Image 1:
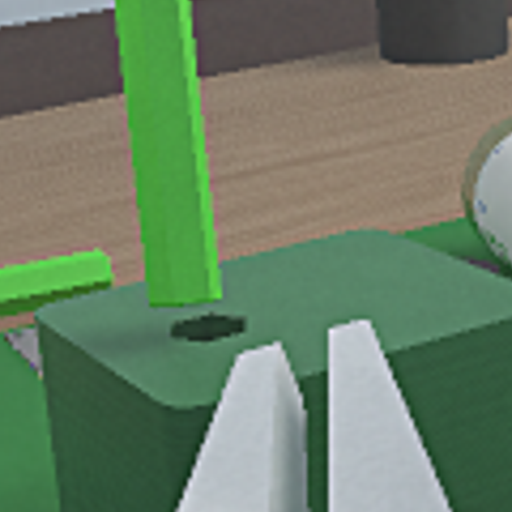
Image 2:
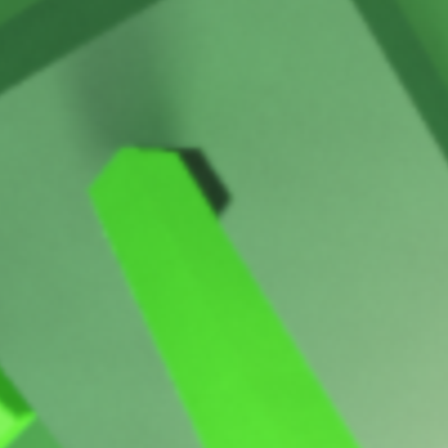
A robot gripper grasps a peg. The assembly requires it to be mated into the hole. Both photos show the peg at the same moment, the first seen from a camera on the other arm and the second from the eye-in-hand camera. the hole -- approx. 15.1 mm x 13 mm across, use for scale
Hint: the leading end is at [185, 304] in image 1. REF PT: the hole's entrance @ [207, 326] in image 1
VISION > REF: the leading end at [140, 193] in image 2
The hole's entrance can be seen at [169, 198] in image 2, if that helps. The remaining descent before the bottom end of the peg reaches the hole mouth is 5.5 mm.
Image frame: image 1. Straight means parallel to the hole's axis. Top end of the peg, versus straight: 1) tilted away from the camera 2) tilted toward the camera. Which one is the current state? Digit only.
1
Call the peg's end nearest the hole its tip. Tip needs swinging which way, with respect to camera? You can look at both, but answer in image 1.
Away from the camera.
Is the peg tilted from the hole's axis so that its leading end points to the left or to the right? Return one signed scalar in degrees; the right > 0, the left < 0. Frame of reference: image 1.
1
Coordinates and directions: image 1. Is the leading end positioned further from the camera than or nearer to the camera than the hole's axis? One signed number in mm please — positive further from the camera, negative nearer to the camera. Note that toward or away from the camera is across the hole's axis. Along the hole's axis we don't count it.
-2.7
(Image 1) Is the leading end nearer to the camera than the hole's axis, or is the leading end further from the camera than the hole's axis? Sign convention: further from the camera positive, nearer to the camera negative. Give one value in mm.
-2.7
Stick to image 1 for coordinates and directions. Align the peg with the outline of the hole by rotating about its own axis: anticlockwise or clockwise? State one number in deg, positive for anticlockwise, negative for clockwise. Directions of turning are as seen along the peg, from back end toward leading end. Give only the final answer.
12
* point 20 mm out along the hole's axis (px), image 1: [197, 217]
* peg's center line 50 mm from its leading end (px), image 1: [153, 14]
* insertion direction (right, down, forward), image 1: [0.06, 0.94, 0.33]
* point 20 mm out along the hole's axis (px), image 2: [156, 269]
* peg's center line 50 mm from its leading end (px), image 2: [239, 378]
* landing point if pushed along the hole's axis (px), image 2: [144, 175]
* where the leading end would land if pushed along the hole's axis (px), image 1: [188, 333]
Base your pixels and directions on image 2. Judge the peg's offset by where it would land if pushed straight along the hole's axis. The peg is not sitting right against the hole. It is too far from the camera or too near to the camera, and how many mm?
Too near to the camera, by 2.3 mm.
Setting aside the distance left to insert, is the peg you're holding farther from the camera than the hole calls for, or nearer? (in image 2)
Nearer
